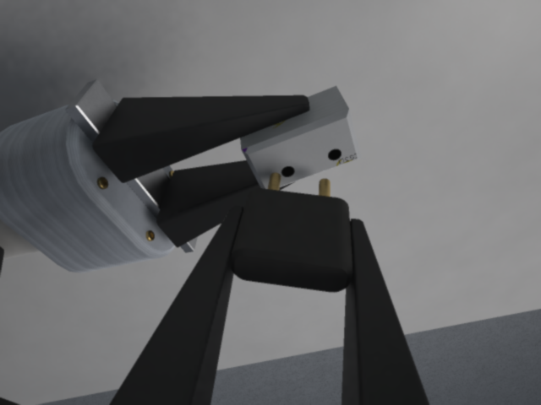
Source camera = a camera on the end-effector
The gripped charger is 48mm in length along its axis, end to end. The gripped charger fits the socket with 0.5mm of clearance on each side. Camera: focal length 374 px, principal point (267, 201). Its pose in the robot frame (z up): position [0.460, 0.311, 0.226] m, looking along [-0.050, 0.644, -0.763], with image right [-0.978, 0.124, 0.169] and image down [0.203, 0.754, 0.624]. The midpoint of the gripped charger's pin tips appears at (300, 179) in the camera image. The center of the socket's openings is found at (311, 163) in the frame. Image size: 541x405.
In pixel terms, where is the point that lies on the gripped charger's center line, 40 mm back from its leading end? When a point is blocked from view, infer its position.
(291, 255)
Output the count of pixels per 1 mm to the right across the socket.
2.6
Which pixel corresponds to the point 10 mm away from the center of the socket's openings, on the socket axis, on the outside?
(316, 179)
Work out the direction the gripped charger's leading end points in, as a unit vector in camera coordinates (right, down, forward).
[0.13, -0.63, 0.77]
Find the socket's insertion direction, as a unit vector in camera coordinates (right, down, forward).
[-0.10, -0.66, 0.75]
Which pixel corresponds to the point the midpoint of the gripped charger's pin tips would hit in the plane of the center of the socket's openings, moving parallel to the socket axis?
(298, 174)
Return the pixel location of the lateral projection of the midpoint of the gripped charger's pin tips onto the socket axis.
(312, 168)
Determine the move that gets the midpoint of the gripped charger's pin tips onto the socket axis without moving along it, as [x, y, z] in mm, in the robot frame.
[-5.1, -4.3, 0.5]
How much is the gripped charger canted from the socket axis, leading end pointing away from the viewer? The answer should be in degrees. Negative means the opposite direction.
6.1
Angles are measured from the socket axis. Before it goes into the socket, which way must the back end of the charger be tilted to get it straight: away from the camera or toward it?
The back end must be tilted 6.1° away from the camera.
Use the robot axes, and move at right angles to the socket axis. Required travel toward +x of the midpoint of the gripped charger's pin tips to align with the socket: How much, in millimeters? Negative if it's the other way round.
-5.1
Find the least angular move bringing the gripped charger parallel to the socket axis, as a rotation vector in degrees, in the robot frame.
[-4, -13, 1]
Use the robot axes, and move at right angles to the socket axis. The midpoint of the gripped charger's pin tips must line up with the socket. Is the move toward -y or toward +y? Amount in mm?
-y, 4.3 mm
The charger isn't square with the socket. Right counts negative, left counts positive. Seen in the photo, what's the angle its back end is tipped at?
12.1°
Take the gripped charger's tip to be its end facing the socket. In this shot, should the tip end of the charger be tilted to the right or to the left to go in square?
It should be tilted to the left.
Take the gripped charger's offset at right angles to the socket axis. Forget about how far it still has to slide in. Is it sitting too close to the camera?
No
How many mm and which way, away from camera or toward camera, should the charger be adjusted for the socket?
3.4 mm toward the camera.
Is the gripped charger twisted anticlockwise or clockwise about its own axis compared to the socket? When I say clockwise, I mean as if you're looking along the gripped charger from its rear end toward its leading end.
Clockwise
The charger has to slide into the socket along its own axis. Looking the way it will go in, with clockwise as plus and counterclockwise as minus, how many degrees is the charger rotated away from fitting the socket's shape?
+23.7°
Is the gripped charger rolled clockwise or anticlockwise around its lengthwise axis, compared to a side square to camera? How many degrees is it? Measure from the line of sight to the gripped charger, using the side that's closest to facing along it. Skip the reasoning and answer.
Clockwise, 1.1 degrees
